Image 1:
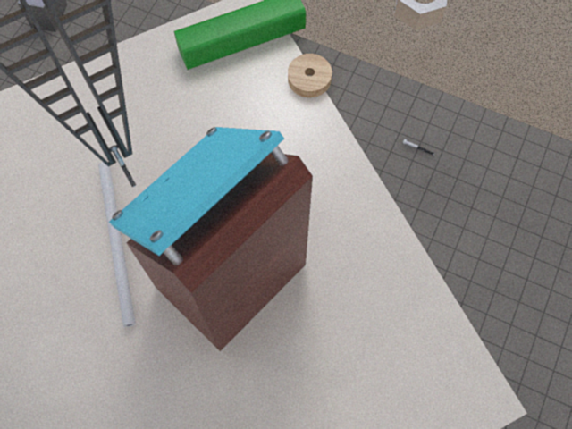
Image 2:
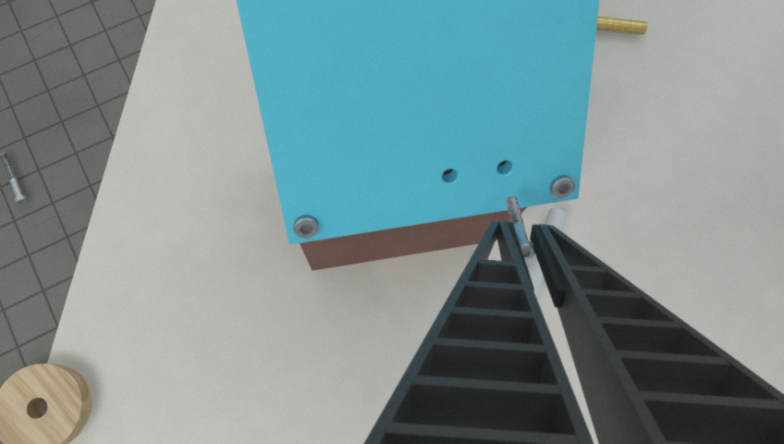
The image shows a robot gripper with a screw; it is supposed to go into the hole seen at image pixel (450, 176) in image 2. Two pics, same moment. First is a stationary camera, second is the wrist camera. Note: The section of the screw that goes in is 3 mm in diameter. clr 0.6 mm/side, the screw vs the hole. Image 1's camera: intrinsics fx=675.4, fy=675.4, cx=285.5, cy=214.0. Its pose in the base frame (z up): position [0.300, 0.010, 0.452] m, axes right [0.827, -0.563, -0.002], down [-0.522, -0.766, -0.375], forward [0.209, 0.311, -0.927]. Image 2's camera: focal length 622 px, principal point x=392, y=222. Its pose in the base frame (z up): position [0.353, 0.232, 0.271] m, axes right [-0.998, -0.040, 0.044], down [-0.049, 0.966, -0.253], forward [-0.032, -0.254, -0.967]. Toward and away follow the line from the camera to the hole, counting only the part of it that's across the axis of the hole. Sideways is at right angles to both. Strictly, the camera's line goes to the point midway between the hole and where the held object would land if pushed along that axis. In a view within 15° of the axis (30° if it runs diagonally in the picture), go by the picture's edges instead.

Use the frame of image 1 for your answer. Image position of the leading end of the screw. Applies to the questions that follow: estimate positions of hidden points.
x=134, y=185
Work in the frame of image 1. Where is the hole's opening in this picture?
x=165, y=180
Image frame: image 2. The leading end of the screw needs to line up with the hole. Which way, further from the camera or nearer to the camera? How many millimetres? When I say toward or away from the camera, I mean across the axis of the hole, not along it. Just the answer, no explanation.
Nearer, 10.7 mm
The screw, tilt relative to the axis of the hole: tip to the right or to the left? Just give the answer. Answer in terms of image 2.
Right
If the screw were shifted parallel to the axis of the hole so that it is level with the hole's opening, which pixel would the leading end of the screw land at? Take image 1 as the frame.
x=143, y=196
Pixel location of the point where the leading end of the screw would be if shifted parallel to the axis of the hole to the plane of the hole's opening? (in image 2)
x=502, y=185
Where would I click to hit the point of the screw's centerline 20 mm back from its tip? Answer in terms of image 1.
x=116, y=154
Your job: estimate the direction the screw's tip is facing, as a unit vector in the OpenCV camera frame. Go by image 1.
[0.37, 0.83, 0.41]
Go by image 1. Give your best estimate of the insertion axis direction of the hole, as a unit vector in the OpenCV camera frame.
[0.55, 0.73, 0.41]
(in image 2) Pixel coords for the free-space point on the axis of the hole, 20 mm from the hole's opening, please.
x=469, y=217
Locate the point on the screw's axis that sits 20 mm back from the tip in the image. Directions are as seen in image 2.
x=522, y=241
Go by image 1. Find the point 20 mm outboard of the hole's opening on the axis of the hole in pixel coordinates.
x=142, y=152
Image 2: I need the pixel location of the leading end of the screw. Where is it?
x=511, y=200
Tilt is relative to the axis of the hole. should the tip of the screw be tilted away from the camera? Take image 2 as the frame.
no
